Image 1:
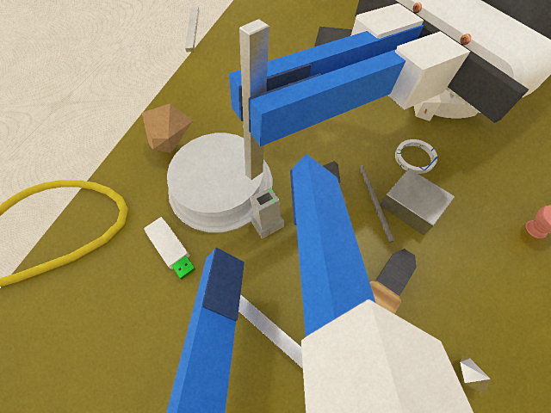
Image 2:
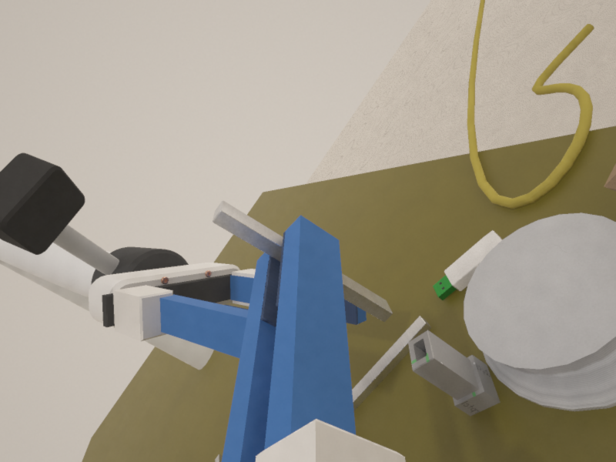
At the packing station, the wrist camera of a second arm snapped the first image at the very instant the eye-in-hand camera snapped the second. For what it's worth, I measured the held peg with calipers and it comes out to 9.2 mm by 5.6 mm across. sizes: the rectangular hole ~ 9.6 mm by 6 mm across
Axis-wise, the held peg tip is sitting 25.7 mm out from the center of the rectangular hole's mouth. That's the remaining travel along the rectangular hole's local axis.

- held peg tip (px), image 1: (254, 173)
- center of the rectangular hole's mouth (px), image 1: (264, 198)
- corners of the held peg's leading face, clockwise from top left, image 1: (245, 174), (256, 166), (263, 172), (251, 180)
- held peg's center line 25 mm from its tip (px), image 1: (254, 144)
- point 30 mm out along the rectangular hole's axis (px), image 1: (261, 172)
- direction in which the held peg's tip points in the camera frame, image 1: [-0.06, 0.51, 0.86]
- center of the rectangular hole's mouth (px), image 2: (419, 349)
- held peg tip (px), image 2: (385, 311)
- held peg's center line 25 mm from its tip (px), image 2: (342, 285)
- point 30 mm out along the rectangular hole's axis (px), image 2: (371, 316)
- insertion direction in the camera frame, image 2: [0.77, 0.56, 0.29]
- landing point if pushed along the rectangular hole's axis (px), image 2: (426, 339)
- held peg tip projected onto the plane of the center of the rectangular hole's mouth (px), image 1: (257, 195)
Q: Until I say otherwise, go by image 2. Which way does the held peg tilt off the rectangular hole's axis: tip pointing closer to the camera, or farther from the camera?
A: farther
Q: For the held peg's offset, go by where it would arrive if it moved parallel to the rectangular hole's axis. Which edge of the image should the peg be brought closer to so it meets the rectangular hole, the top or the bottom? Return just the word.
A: bottom
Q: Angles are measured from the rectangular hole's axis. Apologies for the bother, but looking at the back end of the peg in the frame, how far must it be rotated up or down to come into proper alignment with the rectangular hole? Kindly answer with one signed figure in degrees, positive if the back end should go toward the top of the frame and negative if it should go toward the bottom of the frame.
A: +3°
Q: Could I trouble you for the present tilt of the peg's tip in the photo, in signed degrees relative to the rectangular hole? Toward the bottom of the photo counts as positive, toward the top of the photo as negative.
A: -3°
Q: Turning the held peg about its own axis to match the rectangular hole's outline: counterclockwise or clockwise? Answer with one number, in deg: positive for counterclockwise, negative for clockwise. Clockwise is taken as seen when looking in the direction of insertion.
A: -13
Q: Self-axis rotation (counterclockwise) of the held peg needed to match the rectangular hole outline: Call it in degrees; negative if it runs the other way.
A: -13
